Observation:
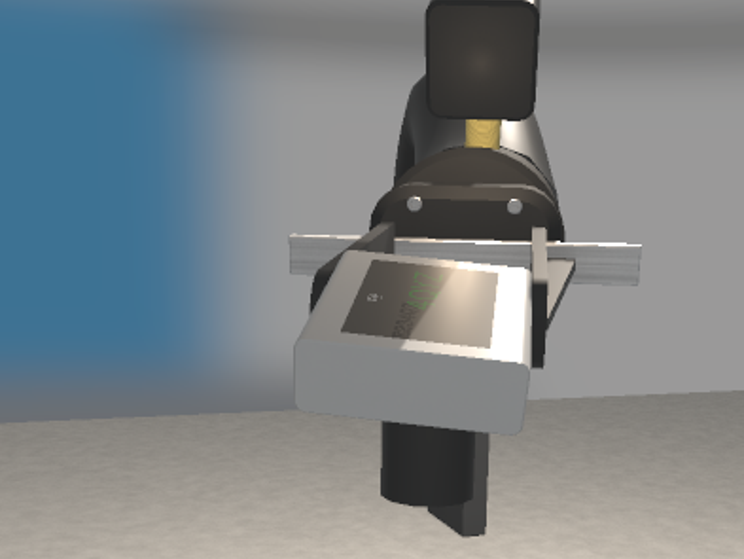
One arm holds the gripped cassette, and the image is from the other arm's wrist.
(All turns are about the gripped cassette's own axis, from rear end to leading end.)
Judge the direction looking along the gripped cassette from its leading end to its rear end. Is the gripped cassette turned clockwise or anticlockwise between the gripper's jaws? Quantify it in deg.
clockwise, 5 degrees
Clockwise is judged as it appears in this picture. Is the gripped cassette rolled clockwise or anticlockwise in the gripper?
clockwise
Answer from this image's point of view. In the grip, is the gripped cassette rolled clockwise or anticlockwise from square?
clockwise
